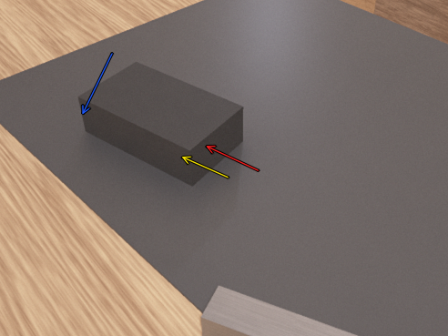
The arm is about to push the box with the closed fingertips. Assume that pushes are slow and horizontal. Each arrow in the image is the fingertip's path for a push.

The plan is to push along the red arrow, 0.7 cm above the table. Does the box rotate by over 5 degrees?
No
